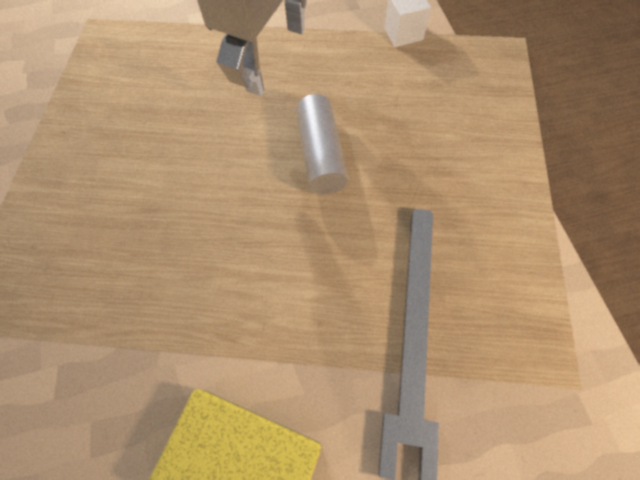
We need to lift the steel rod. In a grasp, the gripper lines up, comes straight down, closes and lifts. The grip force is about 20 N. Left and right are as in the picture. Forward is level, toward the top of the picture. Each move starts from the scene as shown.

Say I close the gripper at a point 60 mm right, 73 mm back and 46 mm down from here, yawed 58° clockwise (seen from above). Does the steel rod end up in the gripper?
Yes

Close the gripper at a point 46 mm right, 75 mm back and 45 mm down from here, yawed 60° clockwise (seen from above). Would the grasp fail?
No

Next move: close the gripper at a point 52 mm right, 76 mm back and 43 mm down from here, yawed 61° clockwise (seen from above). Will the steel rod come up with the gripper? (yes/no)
yes

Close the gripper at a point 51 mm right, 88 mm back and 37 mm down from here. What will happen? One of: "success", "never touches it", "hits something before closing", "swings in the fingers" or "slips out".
hits something before closing

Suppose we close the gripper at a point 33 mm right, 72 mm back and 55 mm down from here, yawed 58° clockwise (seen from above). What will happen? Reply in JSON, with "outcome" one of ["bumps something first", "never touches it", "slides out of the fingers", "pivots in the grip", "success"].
{"outcome": "success"}
